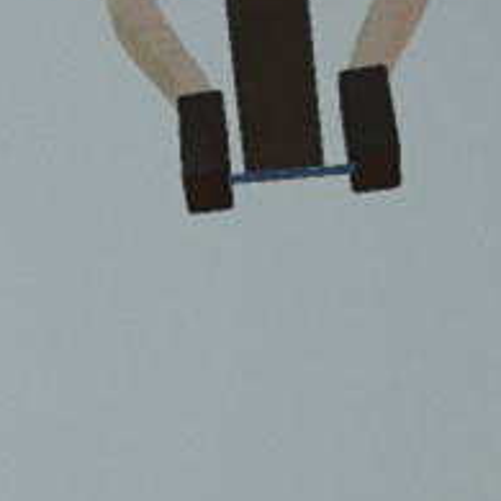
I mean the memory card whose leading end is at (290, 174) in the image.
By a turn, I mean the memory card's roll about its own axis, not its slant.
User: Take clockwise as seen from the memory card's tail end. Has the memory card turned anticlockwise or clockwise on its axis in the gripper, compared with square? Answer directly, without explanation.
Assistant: anticlockwise
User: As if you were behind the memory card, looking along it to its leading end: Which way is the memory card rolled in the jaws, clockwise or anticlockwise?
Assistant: anticlockwise
